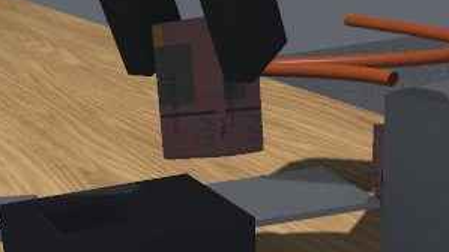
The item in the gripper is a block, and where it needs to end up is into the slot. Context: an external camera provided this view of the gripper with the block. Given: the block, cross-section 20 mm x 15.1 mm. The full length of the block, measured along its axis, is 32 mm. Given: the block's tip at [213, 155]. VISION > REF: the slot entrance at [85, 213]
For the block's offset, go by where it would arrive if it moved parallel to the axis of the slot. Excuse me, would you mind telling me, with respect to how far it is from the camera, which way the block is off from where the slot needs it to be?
Too far from the camera

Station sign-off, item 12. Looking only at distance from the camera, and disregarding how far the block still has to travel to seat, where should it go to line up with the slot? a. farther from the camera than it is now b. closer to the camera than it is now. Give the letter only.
b

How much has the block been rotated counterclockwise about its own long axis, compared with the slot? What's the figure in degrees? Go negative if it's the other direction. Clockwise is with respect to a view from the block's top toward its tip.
32

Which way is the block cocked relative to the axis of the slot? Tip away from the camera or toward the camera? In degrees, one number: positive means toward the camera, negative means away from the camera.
12

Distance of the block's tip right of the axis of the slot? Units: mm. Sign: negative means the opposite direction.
32.3

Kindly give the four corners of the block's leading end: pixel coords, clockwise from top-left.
[166, 159], [200, 154], [261, 151], [228, 156]

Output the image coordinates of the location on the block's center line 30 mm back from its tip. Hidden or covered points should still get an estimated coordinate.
[204, 29]

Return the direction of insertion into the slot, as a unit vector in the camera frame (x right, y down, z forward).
[0.07, 0.89, 0.45]

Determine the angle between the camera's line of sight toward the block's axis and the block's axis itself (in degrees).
87 degrees

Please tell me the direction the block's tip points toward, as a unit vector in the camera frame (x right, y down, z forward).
[0.09, 0.96, 0.26]

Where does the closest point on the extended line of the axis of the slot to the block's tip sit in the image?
[82, 182]

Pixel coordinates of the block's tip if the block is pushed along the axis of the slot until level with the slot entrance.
[215, 185]
